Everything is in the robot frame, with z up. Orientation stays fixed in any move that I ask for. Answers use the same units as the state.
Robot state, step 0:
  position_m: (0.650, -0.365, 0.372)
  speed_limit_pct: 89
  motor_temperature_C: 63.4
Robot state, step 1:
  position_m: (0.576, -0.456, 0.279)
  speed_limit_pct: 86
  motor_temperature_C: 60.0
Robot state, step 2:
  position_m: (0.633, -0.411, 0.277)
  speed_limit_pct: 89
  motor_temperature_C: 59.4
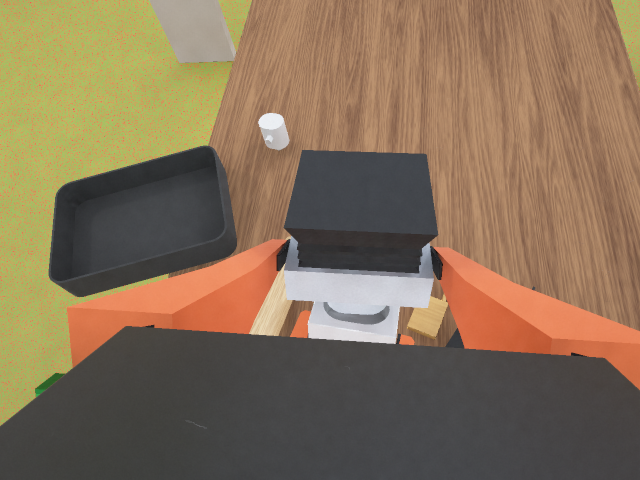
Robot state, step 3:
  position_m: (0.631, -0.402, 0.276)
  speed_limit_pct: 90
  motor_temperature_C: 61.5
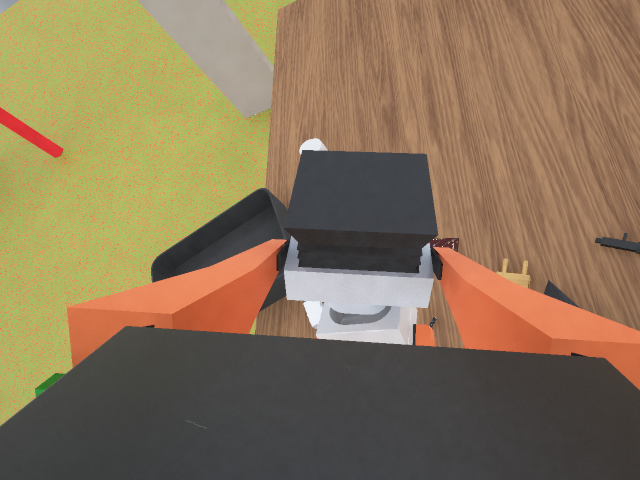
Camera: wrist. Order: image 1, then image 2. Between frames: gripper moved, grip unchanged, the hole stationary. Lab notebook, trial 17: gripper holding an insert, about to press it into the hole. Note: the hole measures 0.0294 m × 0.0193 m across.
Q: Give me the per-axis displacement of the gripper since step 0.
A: (-0.019, -0.037, -0.096)
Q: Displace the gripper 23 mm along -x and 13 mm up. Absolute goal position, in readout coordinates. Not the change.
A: (0.608, -0.402, 0.289)
